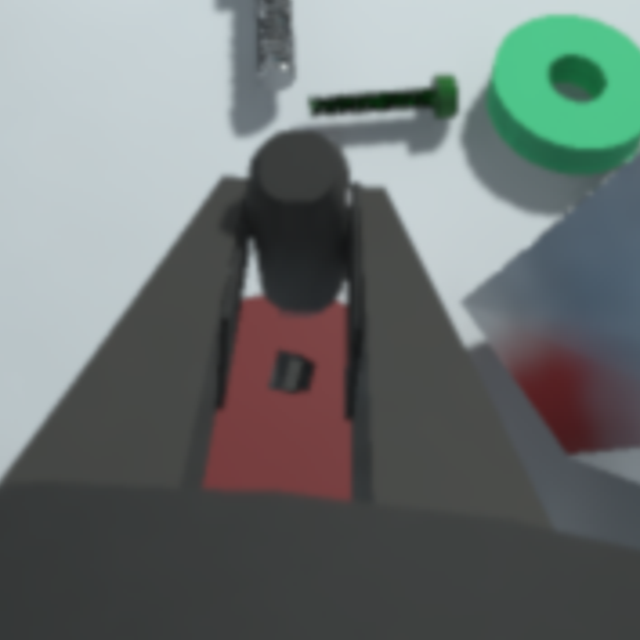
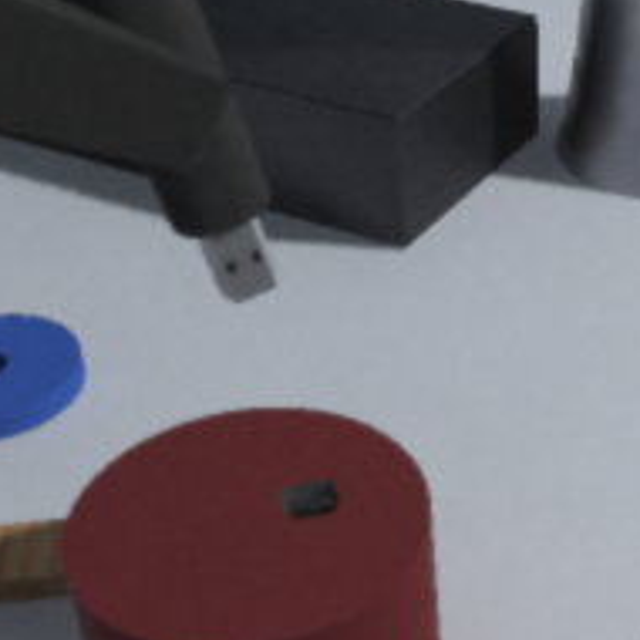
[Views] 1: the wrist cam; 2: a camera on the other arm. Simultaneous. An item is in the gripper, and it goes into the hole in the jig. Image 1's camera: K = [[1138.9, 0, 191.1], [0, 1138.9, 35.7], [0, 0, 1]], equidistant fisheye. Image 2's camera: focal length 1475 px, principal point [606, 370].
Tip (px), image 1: [303, 294]
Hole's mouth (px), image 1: [292, 373]
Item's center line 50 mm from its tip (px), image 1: [297, 169]
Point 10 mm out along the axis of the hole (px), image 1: [294, 350]
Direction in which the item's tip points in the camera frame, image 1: [0.10, 0.50, 0.86]
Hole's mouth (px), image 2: [310, 499]
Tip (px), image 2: [250, 284]
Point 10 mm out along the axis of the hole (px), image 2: [304, 448]
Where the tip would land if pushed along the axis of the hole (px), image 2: [283, 511]
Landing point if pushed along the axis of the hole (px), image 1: [295, 394]
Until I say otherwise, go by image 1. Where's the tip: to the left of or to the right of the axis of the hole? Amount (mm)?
Right, 0.8 mm
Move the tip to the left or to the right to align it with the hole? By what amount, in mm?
Left, 0.8 mm
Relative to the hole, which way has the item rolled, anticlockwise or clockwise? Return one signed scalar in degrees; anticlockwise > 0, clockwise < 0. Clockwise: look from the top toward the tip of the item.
9
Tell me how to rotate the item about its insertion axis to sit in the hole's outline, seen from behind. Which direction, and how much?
Clockwise, 9 degrees
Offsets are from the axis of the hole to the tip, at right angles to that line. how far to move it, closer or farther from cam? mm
farther, 4.5 mm
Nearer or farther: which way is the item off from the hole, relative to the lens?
Nearer
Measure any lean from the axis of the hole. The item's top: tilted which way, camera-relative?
Toward the camera.
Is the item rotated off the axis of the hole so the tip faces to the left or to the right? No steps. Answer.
Right
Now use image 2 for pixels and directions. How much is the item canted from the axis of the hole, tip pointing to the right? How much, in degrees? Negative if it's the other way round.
12
